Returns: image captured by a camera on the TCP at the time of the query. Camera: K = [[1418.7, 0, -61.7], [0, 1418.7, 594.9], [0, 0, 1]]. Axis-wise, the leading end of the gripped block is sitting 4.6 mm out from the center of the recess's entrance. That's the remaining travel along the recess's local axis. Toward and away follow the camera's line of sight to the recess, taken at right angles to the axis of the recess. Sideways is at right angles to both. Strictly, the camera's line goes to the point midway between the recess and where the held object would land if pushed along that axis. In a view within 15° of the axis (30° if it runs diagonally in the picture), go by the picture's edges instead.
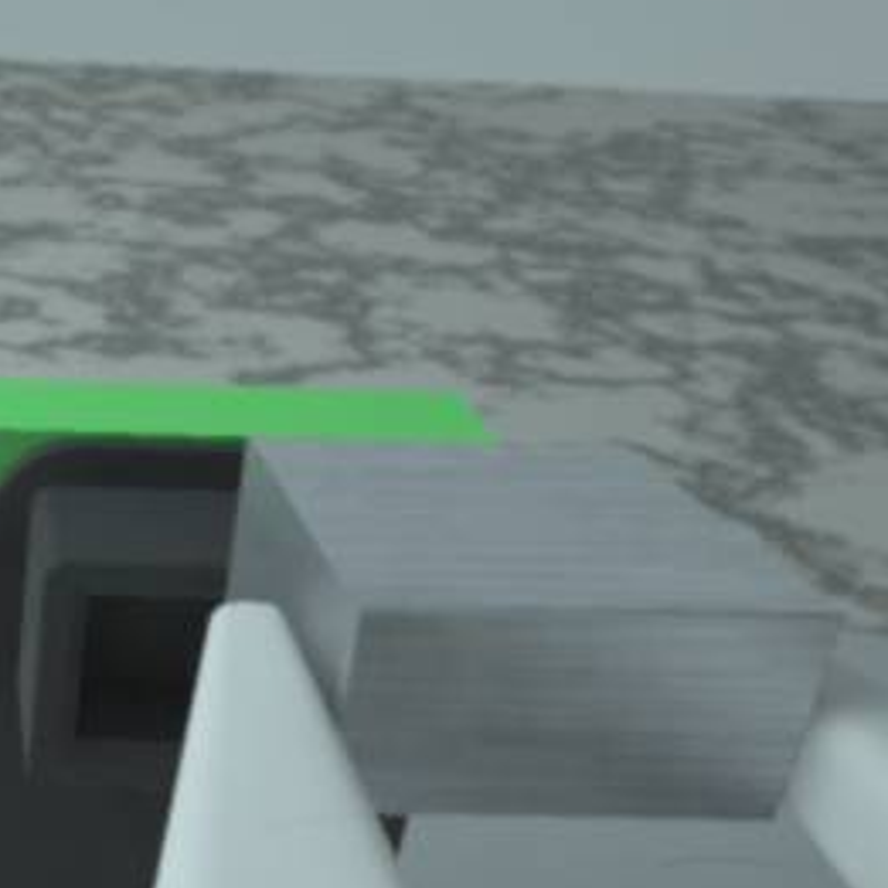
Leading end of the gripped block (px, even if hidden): [417, 525]
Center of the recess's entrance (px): [251, 683]
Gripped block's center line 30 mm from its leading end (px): [539, 674]
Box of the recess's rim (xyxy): [75, 604, 438, 757]
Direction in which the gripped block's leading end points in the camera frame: [-0.02, -0.44, 0.90]
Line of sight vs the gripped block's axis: 30 deg
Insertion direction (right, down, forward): [-0.01, -0.50, 0.86]
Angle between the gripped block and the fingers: 4 deg
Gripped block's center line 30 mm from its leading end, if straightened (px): [530, 699]
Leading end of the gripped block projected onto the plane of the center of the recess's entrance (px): [404, 504]

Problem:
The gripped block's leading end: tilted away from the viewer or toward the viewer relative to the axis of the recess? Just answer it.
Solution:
Away

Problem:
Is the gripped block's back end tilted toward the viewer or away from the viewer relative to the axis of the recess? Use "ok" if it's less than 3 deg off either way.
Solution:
Toward

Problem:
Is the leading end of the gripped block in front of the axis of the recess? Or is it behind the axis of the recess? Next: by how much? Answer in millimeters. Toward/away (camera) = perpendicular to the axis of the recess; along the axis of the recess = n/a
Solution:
In front, 13 mm

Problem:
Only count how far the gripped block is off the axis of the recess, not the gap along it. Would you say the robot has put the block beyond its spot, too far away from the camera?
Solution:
No

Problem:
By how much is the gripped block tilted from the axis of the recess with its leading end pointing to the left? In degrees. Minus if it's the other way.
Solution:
3

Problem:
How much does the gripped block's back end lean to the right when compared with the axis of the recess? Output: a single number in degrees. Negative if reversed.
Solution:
3

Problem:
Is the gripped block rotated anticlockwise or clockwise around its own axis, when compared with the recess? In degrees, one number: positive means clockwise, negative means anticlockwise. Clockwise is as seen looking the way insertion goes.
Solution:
0
